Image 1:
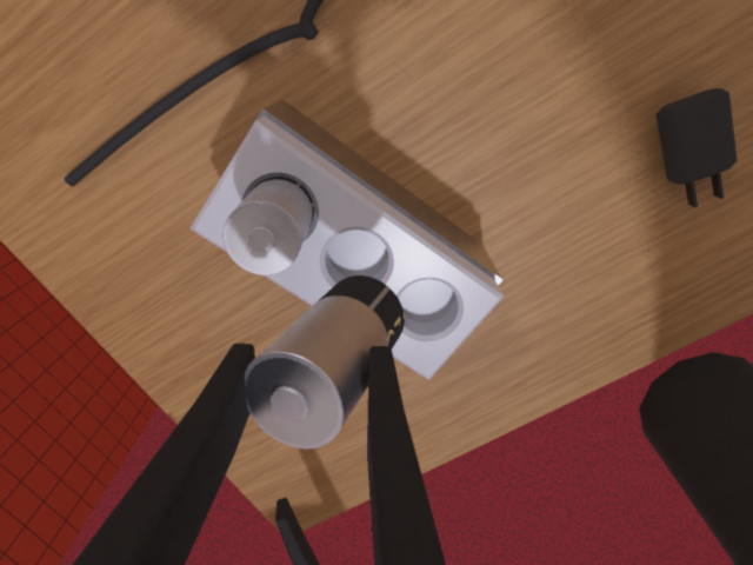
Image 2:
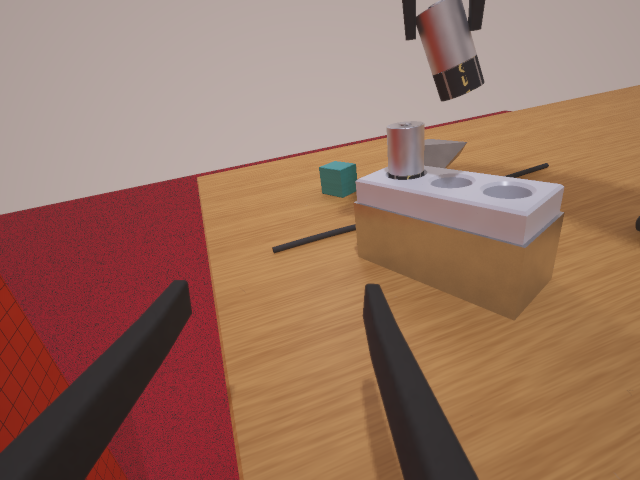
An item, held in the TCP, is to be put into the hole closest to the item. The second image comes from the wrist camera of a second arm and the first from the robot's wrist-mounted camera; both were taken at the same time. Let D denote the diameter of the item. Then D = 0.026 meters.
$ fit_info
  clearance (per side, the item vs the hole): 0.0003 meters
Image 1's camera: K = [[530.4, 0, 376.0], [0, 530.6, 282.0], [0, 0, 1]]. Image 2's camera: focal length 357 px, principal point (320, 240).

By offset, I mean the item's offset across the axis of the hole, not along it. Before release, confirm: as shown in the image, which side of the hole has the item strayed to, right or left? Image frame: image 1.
Right
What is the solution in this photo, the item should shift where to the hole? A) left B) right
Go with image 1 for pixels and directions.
A
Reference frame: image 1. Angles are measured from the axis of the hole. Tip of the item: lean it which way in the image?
Left
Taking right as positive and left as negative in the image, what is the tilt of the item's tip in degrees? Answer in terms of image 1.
19°
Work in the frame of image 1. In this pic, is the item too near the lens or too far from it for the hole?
Too near
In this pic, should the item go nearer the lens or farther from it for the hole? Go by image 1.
Farther
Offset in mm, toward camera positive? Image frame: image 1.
4.1 mm
